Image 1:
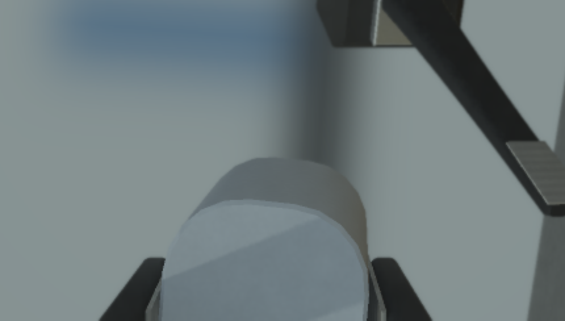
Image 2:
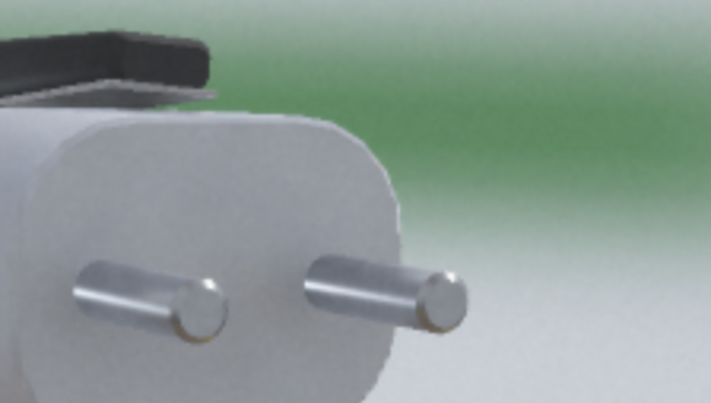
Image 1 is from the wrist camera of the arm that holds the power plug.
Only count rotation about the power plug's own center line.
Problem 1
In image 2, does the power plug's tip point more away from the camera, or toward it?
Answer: Toward

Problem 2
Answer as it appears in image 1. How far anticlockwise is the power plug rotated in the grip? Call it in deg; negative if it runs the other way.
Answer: -5

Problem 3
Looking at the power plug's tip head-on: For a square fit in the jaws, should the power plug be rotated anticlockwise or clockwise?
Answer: Clockwise

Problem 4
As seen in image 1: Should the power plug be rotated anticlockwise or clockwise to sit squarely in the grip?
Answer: Anticlockwise

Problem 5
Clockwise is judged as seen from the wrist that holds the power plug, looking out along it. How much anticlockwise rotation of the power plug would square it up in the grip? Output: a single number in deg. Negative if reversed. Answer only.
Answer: 5
